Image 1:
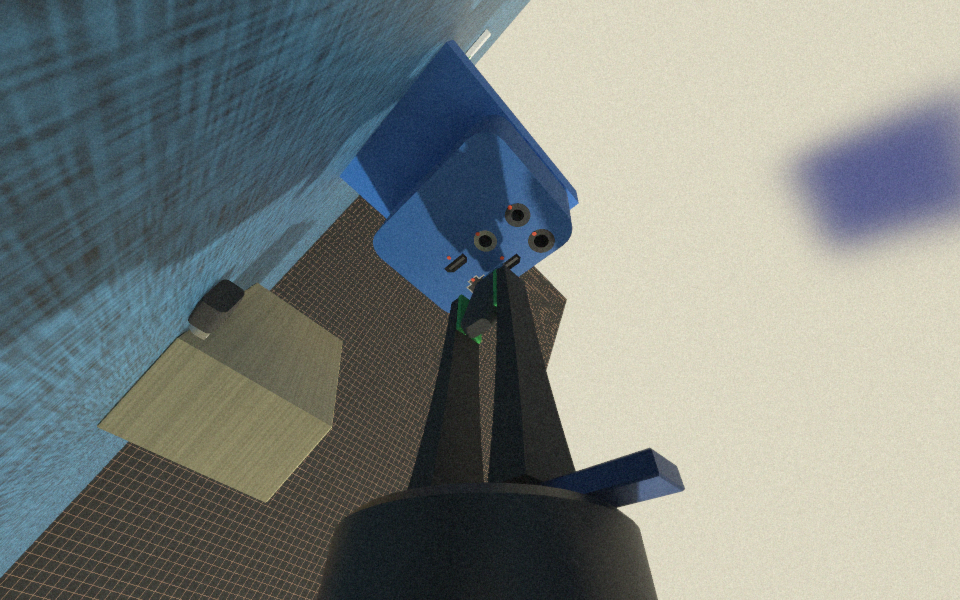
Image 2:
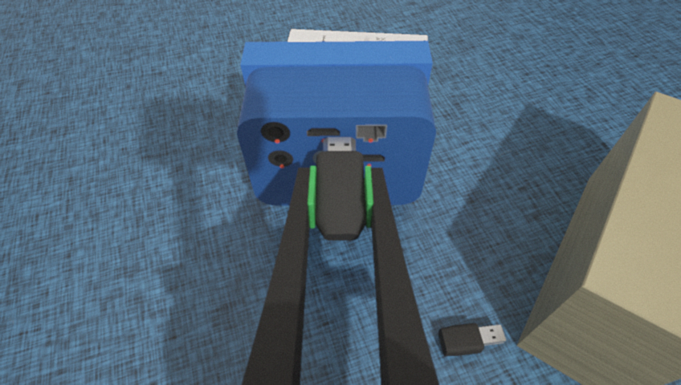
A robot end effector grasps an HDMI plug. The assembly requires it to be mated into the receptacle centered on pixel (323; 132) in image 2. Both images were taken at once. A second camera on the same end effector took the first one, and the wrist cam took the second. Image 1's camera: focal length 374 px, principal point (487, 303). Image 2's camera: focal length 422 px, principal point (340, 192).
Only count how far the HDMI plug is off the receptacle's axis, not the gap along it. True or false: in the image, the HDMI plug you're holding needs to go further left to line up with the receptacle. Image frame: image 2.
True

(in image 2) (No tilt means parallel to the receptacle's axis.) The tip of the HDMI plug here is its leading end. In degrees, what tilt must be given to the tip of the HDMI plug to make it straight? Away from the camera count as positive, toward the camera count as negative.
+5°

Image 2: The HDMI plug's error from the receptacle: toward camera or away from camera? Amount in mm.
Away from camera, 1.7 mm.
